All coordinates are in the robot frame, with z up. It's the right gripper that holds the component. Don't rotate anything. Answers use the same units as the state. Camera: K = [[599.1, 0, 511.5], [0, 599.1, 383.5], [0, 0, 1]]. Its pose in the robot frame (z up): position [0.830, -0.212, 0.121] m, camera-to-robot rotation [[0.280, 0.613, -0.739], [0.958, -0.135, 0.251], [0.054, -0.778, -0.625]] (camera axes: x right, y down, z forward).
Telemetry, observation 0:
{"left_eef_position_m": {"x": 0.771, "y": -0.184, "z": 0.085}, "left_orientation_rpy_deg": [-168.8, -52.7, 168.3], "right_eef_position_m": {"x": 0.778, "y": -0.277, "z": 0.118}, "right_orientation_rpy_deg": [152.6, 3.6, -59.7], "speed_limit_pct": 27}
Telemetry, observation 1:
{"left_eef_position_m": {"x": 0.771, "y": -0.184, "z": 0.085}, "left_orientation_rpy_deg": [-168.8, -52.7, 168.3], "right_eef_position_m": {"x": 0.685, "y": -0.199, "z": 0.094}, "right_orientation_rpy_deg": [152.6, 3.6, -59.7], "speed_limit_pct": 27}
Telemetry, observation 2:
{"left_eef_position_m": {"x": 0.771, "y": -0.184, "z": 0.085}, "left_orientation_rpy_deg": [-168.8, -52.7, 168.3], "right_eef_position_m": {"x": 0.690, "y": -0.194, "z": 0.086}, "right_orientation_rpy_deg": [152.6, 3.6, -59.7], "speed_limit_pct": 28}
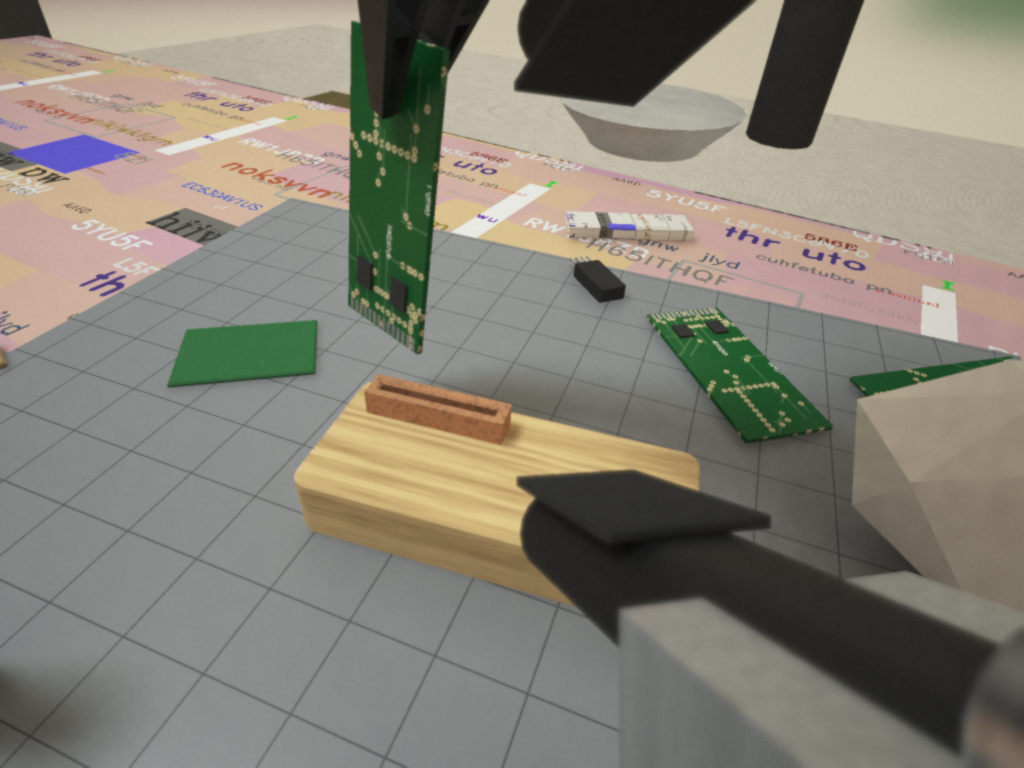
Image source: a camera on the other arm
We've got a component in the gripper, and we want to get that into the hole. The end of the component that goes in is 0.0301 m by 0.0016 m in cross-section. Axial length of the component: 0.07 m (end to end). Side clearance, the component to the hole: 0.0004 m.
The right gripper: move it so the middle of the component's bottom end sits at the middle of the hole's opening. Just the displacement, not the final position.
{"x": 0.024, "y": 0.010, "z": -0.006}
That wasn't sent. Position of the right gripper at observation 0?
{"x": 0.778, "y": -0.277, "z": 0.118}
